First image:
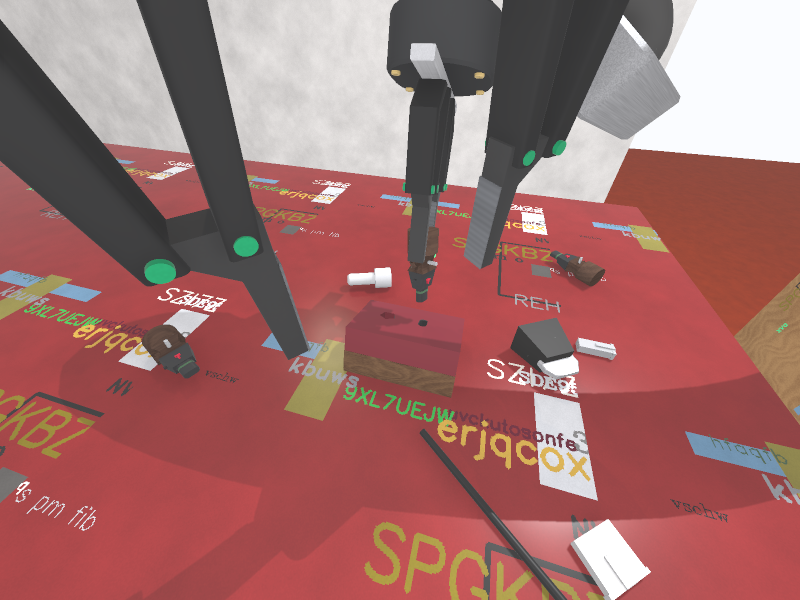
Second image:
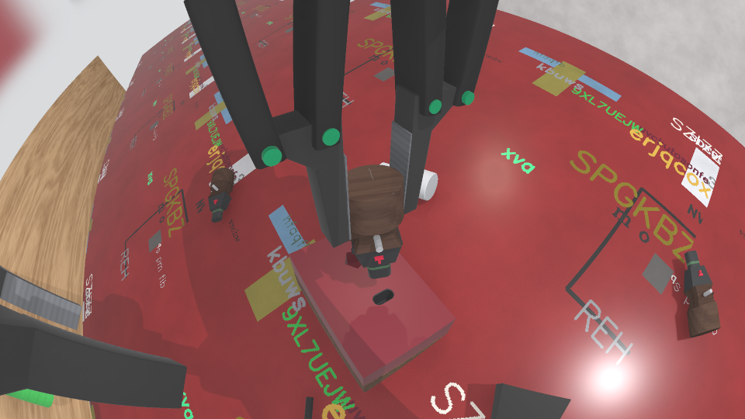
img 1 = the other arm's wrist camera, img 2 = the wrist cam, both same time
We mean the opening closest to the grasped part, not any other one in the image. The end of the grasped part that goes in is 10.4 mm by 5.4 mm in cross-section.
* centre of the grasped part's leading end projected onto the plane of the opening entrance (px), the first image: (418, 322)
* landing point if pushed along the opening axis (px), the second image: (378, 292)
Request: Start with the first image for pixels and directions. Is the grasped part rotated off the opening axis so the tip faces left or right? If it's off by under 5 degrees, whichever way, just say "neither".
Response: right
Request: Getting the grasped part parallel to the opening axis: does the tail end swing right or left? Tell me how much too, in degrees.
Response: right, 6 degrees
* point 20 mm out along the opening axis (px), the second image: (385, 275)
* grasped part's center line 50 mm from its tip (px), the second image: (370, 185)
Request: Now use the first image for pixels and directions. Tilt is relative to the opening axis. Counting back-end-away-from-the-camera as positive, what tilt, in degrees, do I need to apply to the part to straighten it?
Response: 2 degrees
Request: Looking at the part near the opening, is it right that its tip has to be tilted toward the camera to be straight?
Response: Yes
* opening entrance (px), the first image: (422, 322)
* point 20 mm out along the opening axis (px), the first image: (426, 298)
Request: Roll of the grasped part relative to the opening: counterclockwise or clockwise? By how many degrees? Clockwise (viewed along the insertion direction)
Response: clockwise, 24 degrees
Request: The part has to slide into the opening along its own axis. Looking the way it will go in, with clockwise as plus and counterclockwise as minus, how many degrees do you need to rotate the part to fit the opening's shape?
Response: -24°
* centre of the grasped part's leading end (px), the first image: (421, 300)
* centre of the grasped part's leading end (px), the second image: (379, 273)
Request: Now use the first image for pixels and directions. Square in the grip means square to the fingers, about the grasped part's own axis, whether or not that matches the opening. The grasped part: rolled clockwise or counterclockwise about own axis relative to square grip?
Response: clockwise
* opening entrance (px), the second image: (383, 296)
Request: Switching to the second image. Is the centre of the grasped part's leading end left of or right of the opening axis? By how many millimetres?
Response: left, 3 mm
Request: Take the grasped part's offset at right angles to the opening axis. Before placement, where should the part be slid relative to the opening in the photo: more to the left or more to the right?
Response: It should be slid more to the right.
